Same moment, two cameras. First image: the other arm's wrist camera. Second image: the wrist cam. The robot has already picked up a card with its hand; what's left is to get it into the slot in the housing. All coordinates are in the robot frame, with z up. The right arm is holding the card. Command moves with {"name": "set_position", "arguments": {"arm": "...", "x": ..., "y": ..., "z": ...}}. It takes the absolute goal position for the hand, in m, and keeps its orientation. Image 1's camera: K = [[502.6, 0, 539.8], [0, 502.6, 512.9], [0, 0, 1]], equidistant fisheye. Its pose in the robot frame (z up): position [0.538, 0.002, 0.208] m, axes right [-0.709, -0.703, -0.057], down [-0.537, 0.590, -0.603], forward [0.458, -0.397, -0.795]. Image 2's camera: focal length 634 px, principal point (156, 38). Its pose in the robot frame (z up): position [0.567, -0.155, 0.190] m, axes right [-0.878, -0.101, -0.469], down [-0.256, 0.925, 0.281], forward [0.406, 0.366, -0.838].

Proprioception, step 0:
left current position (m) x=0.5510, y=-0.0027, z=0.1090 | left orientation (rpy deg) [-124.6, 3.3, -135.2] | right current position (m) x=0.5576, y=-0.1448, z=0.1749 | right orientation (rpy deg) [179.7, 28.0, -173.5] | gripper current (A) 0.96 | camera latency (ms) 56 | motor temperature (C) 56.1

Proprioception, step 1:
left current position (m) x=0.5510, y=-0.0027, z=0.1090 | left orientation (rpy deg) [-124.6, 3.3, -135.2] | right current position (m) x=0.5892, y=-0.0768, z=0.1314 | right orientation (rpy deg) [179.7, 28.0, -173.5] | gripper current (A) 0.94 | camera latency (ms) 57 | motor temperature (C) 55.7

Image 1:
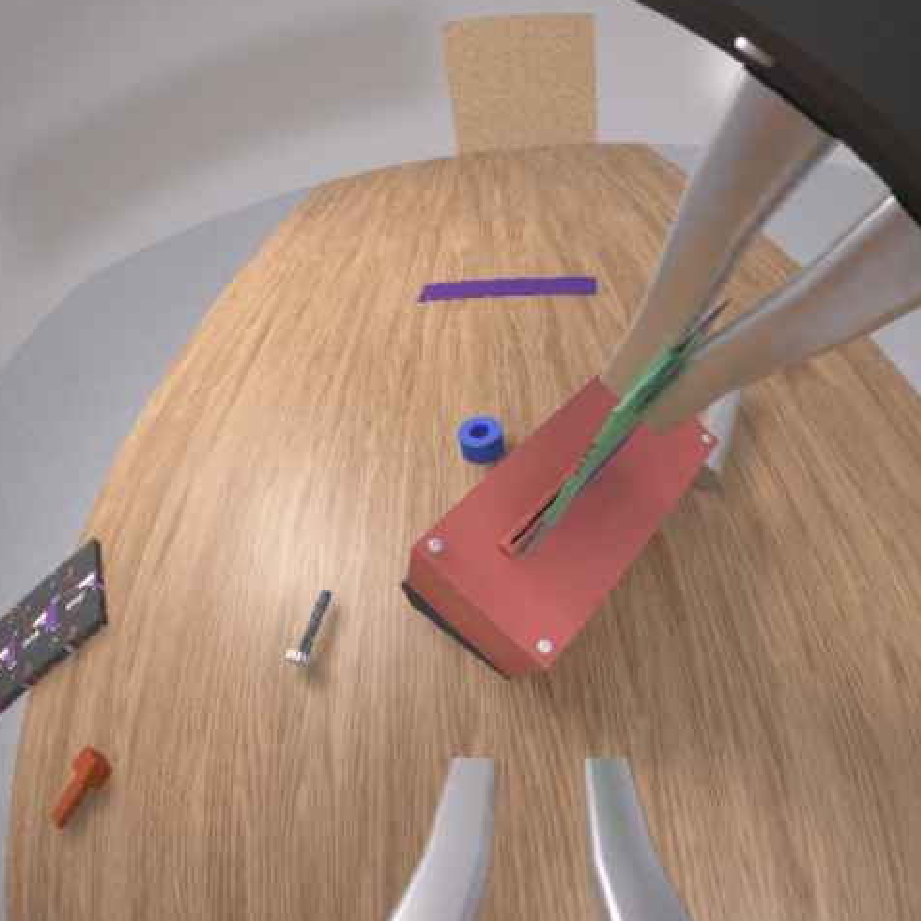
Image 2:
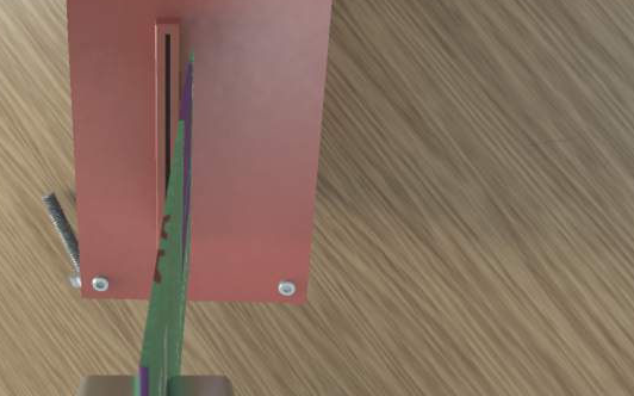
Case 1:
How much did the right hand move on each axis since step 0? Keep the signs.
x=0.0316, y=0.0680, z=-0.0435

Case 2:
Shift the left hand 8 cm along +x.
{"name": "set_position", "arguments": {"arm": "left", "x": 0.6310, "y": -0.0027, "z": 0.1090}}

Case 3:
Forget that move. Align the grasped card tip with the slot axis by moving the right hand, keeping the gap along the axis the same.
{"name": "set_position", "arguments": {"arm": "right", "x": 0.5943, "y": -0.0794, "z": 0.1337}}
